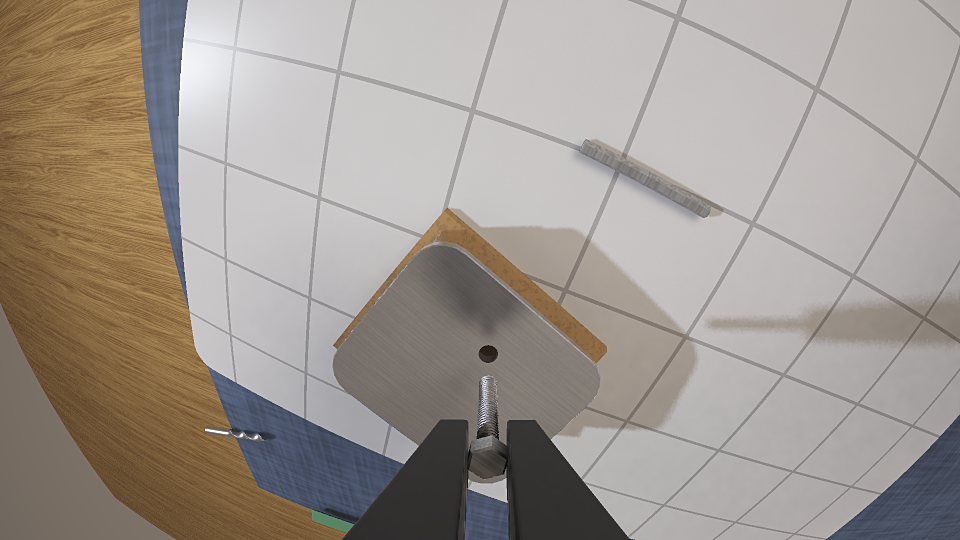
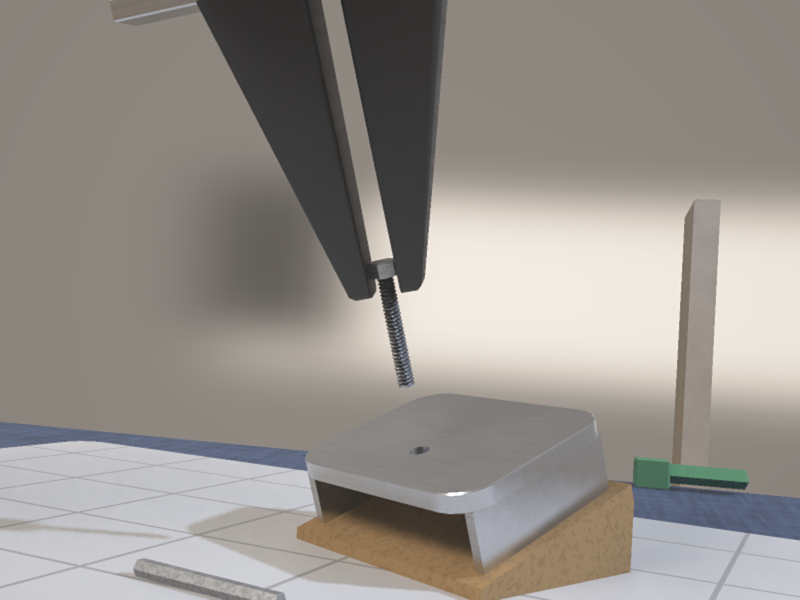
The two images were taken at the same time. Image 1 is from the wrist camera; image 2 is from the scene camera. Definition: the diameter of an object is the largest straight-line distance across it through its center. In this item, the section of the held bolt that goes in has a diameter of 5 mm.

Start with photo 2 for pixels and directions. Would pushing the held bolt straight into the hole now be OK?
Yes. It's lined up and straight, so guide it straight in.
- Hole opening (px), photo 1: (488, 354)
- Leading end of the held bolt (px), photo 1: (488, 382)
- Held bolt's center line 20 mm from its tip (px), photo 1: (487, 421)
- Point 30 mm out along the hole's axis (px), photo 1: (488, 401)
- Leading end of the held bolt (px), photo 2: (406, 385)
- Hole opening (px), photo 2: (419, 450)
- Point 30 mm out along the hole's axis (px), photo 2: (399, 351)
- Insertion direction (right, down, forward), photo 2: [0.19, 0.96, 0.18]
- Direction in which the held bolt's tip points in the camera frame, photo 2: [0.19, 0.96, 0.18]
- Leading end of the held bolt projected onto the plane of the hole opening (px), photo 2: (419, 450)
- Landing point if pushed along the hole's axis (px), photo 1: (488, 353)
